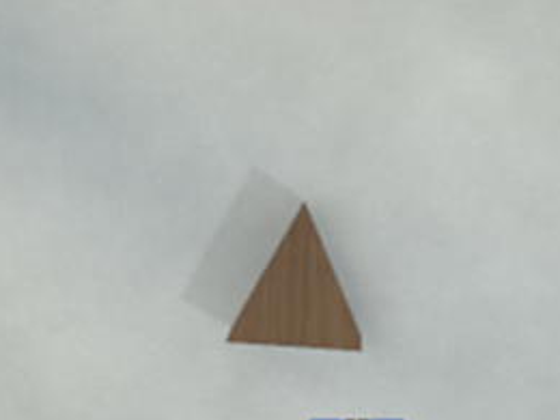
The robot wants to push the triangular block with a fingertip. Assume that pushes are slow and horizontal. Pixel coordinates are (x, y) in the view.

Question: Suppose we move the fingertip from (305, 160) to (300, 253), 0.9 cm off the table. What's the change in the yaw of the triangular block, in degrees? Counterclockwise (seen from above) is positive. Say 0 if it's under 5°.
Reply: 0
